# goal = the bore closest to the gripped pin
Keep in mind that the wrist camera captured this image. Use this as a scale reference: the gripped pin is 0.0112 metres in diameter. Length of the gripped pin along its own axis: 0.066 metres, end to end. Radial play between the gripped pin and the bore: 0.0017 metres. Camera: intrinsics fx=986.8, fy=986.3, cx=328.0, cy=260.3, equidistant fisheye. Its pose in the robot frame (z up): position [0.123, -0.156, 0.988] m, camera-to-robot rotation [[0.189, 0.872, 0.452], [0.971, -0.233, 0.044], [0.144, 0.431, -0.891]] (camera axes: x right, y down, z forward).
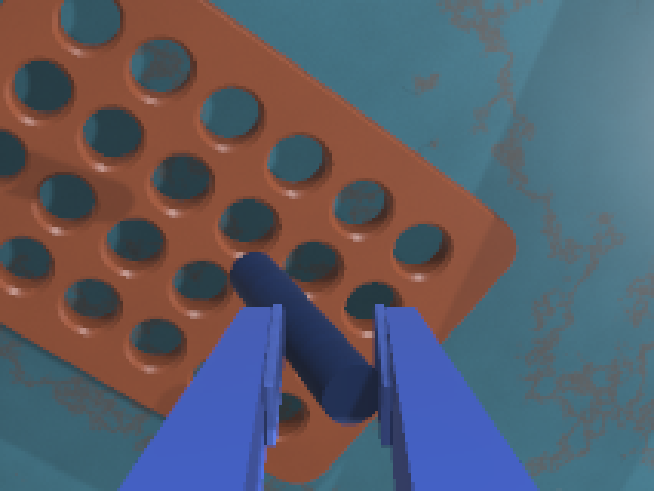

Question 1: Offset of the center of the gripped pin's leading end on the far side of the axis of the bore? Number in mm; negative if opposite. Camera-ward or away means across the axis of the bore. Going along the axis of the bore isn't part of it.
0.4
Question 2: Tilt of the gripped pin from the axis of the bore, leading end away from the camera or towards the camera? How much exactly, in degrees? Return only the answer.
6° away
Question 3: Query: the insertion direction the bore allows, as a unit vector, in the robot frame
[0.00, 0.00, -1.00]
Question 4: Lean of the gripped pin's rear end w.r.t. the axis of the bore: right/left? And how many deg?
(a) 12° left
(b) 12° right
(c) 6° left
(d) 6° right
b
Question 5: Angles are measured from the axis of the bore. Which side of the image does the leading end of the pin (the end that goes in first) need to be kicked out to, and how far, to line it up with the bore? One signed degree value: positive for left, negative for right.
-12°
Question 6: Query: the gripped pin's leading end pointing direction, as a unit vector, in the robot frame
[0.09, -0.21, -0.97]
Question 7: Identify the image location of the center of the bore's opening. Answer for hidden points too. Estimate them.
(247, 228)
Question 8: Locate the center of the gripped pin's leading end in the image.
(253, 274)
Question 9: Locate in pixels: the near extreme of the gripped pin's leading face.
(249, 252)
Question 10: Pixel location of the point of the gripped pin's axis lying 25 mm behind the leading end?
(285, 312)
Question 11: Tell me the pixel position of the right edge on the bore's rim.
(276, 223)
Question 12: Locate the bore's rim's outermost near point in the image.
(243, 201)
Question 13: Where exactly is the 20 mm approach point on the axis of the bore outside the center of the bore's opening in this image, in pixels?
(253, 263)
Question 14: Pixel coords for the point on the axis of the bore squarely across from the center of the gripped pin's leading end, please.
(255, 273)
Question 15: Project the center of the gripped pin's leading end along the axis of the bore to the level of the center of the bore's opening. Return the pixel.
(246, 230)
